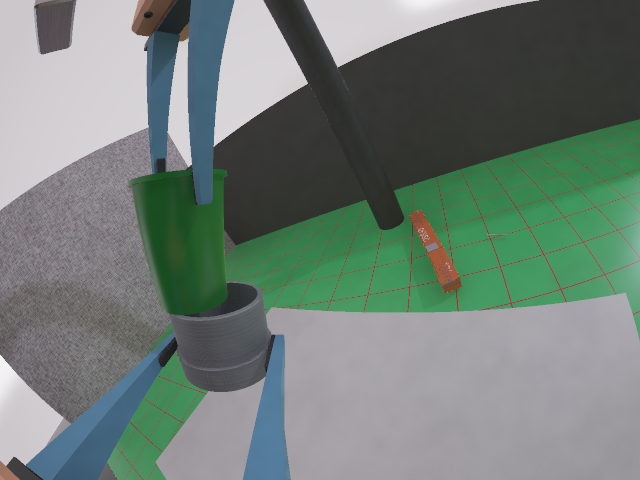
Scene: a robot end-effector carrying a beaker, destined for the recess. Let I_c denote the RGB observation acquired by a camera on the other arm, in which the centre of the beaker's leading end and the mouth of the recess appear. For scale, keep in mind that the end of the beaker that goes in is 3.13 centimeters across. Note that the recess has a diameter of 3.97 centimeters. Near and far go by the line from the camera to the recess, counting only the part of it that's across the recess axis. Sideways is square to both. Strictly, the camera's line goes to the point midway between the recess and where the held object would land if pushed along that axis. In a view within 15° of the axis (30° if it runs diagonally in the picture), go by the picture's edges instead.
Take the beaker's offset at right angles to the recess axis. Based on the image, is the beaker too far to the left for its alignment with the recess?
Yes
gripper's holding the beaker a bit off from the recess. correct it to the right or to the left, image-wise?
to the right
